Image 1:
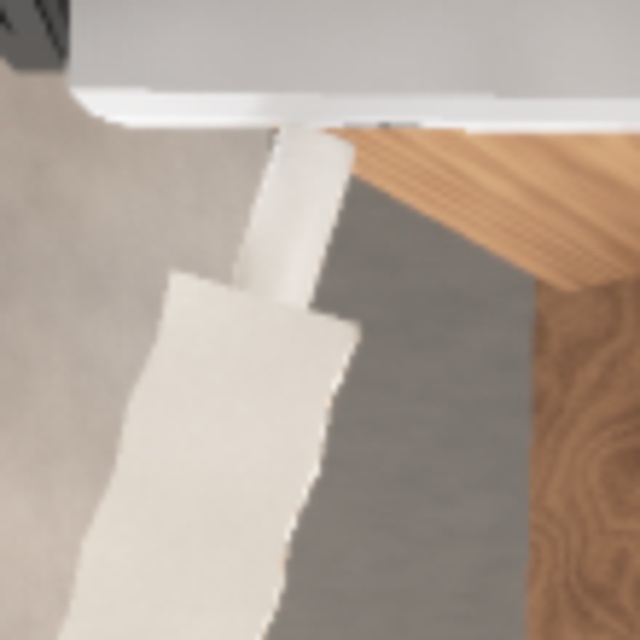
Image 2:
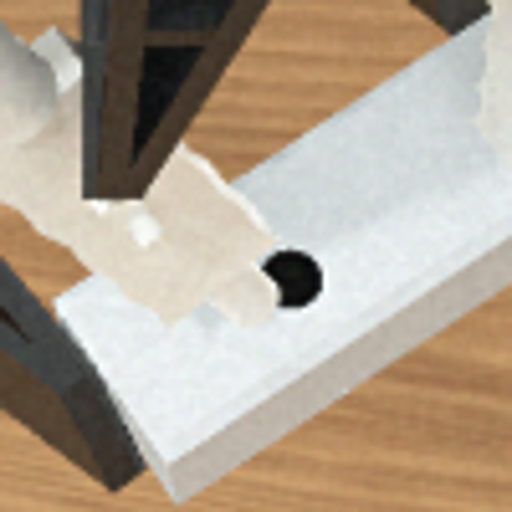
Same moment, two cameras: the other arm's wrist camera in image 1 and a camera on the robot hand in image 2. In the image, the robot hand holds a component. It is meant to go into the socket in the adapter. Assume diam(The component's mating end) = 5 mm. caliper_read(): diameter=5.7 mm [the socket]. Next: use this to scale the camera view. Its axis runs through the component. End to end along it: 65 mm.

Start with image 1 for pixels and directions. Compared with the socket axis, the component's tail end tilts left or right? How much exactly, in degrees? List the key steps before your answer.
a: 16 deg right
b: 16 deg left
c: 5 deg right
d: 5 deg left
Tip at [318, 137]
20 mm back along its center line: [220, 450]
If it were straight, that would be at [311, 463]
The difference has a component of 89.6 px left
At about 16.53 px/mm, that's 89.6 / 16.53 = 5.4 mm
Its tail end leans asin(5.4 / 20) = 16° that way, so its tip points right
Answer: b
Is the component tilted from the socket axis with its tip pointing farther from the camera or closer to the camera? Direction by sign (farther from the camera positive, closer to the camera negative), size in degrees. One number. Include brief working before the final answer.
If it were straight, the component would be seen about 88° from end-on
It's seen about 79° from end-on
Its tail end leans 88 - 79 = 9° closer to the camera, so its tip points farther from the camera
Answer: 9
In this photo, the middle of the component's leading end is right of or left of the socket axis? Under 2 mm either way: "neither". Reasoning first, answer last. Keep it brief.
Tip at [318, 137], socket at [383, 125]
Gap along the axis ≈ 0.8 mm
Pushed straight in, it lands at [319, 124]
Its miss has a component of 63.9 px left
Scale that way ≈ 16.12 px/mm
Offset = 63.9 / 16.12 = 4.0 mm
Answer: left
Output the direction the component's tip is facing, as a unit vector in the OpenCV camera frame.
[0.27, -0.92, 0.27]
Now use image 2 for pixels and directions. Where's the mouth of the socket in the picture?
[290, 279]
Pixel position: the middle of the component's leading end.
[252, 300]
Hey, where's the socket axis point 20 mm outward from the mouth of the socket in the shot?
[285, 197]
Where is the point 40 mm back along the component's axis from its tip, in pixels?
[60, 139]
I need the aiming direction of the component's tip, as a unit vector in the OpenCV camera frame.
[0.44, 0.34, 0.83]
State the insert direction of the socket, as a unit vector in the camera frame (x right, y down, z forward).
[0.14, 0.37, 0.92]
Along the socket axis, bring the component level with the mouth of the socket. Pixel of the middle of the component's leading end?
[252, 303]
